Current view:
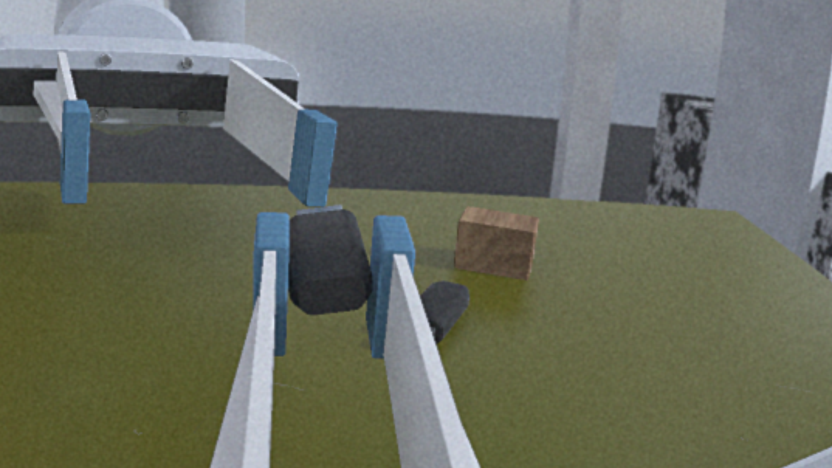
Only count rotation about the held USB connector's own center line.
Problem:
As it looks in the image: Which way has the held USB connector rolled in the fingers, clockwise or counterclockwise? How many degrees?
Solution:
Counterclockwise, 9°
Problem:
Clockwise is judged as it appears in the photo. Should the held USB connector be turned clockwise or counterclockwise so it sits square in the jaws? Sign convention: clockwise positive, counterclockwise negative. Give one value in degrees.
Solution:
+9
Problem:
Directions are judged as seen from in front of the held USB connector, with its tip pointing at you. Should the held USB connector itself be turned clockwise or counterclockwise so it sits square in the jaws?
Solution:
Counterclockwise
